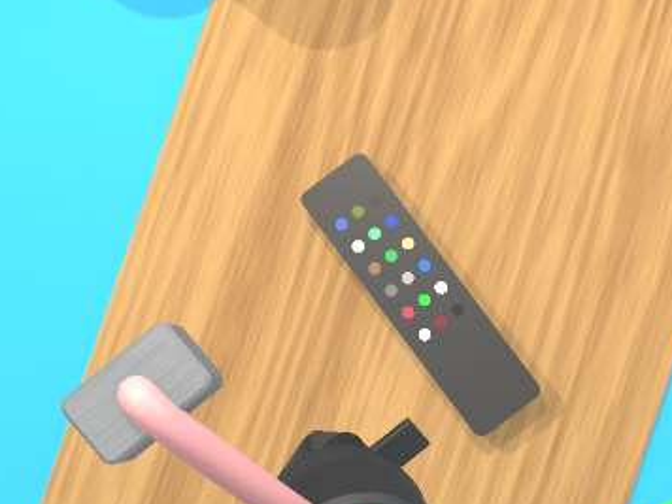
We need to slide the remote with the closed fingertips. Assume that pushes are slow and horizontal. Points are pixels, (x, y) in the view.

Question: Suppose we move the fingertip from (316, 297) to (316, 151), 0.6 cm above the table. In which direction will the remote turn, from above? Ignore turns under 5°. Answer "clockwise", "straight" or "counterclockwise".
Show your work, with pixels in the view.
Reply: In the view, it goes mostly up.
The center of mass is at (421, 295).
The push's line passes left of the center of mass.
Pushing up, left of the center of mass, turns it clockwise.
Answer: clockwise
